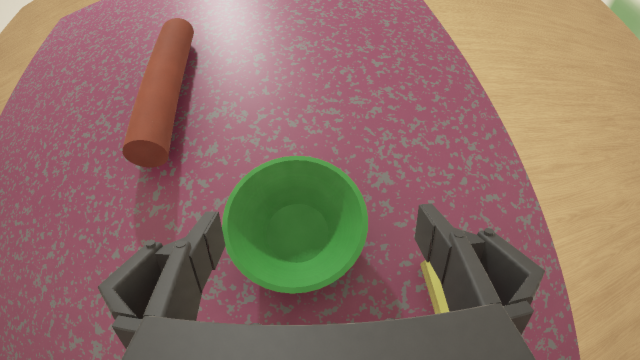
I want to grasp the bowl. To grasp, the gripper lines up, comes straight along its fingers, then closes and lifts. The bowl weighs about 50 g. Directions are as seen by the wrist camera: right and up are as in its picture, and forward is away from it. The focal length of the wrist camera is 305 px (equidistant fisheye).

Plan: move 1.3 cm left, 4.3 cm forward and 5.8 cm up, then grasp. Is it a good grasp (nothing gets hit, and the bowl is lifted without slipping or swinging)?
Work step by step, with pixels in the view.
Open fingertips: [223, 131] and [376, 124]
Their height above the table: 5.0 cm
Way in: clear.
Between the pads: nothing. They close 1.5 cm to the side of it.
Answer: No

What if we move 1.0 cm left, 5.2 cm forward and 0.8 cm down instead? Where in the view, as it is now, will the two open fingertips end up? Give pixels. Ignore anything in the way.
[232, 228] and [378, 223]

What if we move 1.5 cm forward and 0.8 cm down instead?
[231, 238] and [407, 232]

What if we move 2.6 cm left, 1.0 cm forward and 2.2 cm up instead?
[184, 185] and [365, 179]

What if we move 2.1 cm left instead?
[185, 227] and [377, 222]

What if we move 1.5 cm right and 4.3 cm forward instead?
[265, 218] and [418, 212]

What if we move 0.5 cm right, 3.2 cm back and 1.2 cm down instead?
[211, 268] and [447, 258]

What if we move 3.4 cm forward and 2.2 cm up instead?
[238, 185] and [400, 180]
